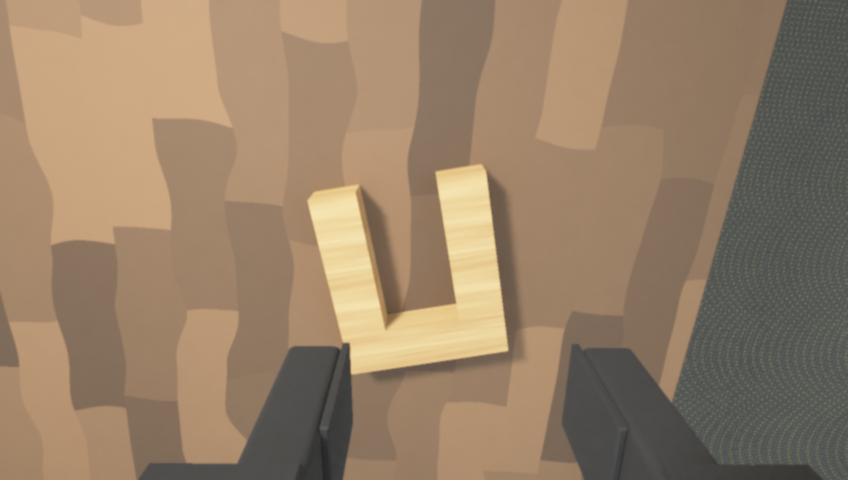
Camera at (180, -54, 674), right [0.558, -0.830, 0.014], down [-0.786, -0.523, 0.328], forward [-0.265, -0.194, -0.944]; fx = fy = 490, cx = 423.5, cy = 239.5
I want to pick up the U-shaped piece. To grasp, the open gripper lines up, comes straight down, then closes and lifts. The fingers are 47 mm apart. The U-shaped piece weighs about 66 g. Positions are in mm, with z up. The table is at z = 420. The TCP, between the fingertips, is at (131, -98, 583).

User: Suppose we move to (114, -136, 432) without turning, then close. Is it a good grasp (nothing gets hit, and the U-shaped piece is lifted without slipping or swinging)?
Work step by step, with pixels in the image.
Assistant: Open fingertips: (432, 267) and (520, 268)
Their height above the table: 12 mm
Way in: clear.
The fingers overlap it by 6 mm from their tips.
Width at the pads: 27 mm
Once gripped, the pads press on it head-on.
Weight: about 66 g
Center of mass: (415, 283), 33 mm horizontally from the middle of where it's gripped
The pads can hold that.
Answer: Yes.

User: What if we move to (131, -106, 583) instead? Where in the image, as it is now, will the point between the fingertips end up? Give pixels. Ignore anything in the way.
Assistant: (488, 399)
